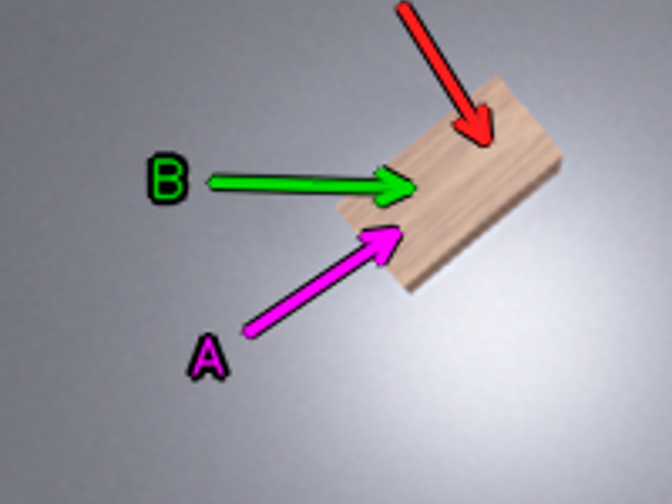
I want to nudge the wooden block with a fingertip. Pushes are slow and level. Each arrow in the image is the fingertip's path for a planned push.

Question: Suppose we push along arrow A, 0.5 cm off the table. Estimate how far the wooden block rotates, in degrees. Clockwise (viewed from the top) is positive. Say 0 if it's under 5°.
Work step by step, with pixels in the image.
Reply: The push goes from (249, 331) to (395, 233).
In the image, it goes mostly right.
The center of mass is at (452, 188). Projected to the push's height, it's at (453, 193).
The push's line passes through the center of mass.
Pushing right, through the center of mass, slides it with almost no turn.
Answer: 0
